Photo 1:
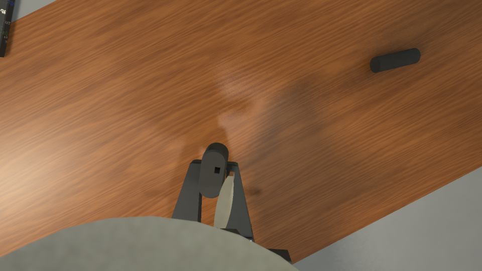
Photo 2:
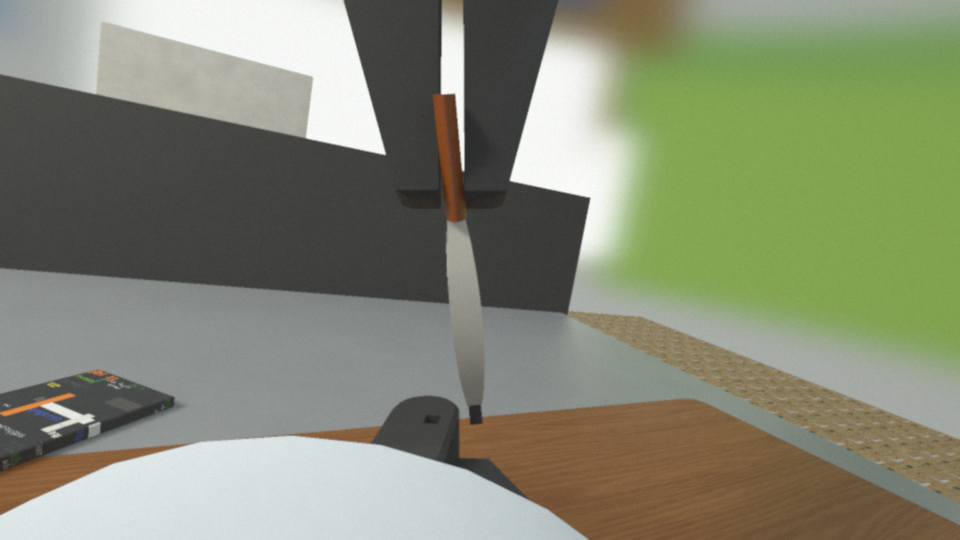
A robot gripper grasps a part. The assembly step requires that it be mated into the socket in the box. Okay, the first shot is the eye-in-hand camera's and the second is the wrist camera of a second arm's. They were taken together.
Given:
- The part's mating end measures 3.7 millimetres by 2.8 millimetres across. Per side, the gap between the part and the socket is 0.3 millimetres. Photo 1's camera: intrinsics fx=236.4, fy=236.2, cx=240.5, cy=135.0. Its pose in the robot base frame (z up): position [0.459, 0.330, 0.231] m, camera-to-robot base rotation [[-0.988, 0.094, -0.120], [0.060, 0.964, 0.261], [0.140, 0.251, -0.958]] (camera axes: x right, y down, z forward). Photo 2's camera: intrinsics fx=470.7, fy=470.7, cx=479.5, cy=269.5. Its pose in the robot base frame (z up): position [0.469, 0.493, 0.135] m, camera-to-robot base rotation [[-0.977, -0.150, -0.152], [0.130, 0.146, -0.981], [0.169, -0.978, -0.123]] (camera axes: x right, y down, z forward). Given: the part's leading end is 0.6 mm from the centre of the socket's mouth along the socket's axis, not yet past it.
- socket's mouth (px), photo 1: [217, 170]
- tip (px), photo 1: [232, 173]
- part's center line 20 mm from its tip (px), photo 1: [227, 195]
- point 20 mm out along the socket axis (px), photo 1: [212, 184]
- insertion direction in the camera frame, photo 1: [0.03, -0.27, 0.96]
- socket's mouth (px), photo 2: [432, 418]
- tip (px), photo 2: [475, 419]
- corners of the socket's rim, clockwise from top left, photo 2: [427, 414], [441, 414], [437, 423], [423, 422]
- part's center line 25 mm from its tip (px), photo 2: [466, 319]
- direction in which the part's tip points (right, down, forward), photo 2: [0.08, 0.93, 0.36]
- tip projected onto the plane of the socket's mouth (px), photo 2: [475, 421]
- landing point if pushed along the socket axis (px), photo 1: [232, 173]
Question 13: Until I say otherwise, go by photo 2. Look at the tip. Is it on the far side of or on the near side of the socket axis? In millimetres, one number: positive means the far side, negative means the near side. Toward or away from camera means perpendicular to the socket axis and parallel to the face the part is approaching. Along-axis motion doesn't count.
-2.0
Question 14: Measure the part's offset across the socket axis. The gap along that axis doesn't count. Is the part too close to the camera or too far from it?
Too close
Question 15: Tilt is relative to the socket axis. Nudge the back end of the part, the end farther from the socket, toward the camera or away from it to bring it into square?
Away from it
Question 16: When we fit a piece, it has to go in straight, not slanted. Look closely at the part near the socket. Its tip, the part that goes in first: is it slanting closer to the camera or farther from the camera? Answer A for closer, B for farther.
B
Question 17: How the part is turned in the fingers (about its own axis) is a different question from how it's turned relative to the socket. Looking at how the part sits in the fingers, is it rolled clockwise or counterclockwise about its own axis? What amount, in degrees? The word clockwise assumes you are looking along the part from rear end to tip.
Unclear from this view: probably between 21° clockwise and 8° counterclockwise. I'd look again from closer, or from another side.
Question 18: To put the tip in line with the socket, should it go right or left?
left
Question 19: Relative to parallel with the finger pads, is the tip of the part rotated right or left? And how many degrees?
right, 5°
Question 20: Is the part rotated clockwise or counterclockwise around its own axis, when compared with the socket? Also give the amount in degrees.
Unclear from this view: probably between 0° and 28° counterclockwise. A closer look or another angle would help.
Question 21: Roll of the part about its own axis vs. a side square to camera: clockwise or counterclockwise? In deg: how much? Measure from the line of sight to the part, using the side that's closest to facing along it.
Unclear from this view: probably between 14° clockwise and 15° counterclockwise. I'd look again from closer, or from another side.
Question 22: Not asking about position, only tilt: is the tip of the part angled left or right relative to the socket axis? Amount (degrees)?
right, 5°
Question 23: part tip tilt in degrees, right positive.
5
